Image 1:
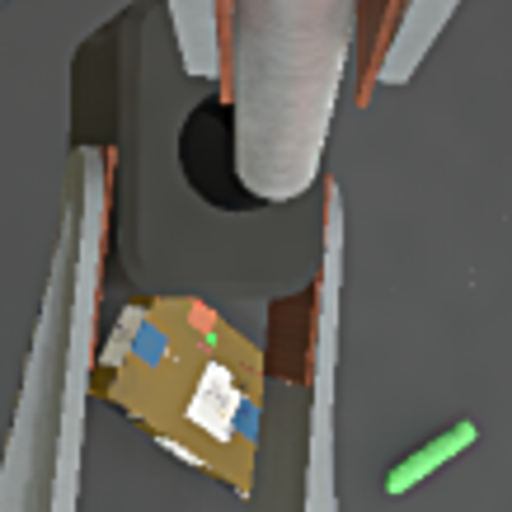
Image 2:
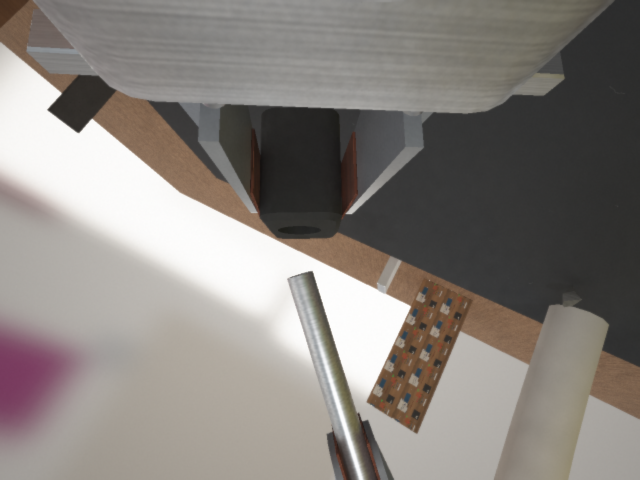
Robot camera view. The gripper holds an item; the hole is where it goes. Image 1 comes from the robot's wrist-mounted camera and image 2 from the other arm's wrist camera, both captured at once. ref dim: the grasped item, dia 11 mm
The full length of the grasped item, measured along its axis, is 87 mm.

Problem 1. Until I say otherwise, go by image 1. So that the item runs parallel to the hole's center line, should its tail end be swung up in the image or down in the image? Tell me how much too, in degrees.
Down, 12 degrees

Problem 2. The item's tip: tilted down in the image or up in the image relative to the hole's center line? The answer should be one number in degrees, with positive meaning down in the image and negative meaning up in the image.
+12

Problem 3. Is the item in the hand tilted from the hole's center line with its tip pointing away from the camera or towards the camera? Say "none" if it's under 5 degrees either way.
Away

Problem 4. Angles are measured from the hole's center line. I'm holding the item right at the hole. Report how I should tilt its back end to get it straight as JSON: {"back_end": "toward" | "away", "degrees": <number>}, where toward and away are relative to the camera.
{"back_end": "away", "degrees": 14}

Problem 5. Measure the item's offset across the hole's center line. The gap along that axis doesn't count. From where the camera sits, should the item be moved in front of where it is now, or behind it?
behind

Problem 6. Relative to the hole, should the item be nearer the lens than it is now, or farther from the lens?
Farther
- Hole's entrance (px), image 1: (238, 150)
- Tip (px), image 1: (277, 158)
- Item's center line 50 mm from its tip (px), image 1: (289, 54)
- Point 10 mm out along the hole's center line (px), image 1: (259, 145)
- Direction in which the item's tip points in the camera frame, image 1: [-0.09, 0.15, 0.99]
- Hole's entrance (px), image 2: (299, 230)
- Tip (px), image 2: (299, 274)
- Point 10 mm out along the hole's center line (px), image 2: (299, 254)
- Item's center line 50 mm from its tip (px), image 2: (337, 394)
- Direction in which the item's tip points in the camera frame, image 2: [-0.30, -0.95, 0.02]
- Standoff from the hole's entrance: 18 mm
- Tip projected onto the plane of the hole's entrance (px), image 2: (299, 229)
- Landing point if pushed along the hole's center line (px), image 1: (237, 167)

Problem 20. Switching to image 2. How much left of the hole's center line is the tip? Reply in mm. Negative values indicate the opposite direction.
0
